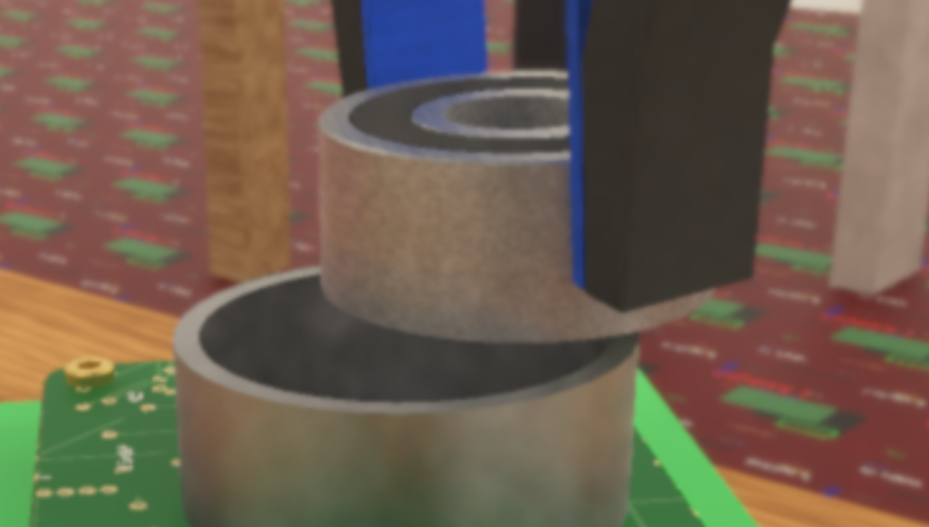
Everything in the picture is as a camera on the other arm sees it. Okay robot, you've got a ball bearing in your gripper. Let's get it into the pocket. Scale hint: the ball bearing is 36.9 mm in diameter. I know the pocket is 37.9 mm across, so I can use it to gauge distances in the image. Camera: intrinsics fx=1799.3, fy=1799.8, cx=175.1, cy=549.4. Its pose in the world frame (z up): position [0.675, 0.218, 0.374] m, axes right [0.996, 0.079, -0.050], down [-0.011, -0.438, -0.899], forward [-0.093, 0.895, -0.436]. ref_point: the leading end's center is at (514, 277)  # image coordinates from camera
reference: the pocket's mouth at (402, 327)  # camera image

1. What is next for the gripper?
Move the ball bearing 10.3 mm to the left and 8.6 mm toward the viewer. Then push it straight in.
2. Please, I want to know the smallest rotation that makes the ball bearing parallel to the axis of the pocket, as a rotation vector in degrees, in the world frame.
[0, 0, 0]
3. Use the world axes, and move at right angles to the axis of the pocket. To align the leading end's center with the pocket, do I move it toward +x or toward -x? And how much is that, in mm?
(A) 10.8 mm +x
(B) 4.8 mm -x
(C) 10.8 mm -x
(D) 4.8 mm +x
C
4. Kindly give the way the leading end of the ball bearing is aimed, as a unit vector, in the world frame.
[0.00, 0.00, -1.00]
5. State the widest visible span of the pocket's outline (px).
413 px
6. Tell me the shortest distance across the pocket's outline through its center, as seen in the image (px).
136 px
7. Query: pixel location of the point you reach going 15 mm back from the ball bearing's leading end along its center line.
(520, 119)
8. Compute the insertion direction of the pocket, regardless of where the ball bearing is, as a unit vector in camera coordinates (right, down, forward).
[0.05, 0.90, 0.44]
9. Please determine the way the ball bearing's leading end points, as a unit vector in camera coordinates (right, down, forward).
[0.05, 0.90, 0.44]
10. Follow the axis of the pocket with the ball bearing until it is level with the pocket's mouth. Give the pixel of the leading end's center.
(514, 298)
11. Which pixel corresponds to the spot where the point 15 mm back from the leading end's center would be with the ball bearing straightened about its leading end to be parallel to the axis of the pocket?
(520, 119)
